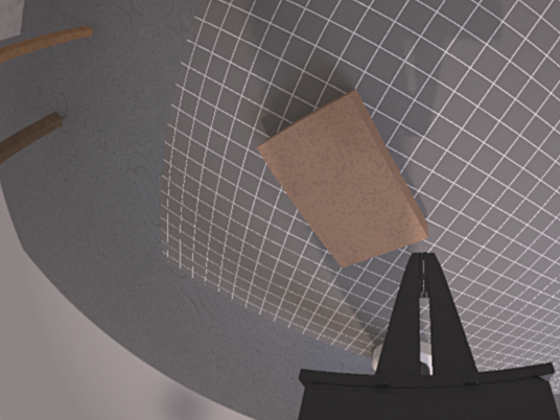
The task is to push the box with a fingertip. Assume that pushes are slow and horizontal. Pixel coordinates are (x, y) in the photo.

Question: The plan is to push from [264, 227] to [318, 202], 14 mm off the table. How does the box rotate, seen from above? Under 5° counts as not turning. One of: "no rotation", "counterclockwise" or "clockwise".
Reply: no rotation
